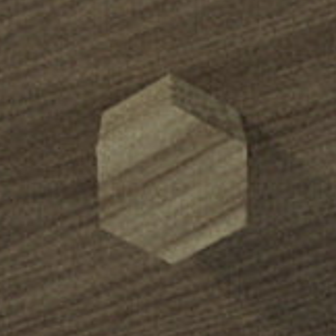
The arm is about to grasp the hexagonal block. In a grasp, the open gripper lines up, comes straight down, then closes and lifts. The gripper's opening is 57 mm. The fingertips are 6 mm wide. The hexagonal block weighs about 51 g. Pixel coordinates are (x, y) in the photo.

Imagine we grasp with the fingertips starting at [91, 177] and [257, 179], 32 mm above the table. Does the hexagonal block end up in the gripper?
Yes.
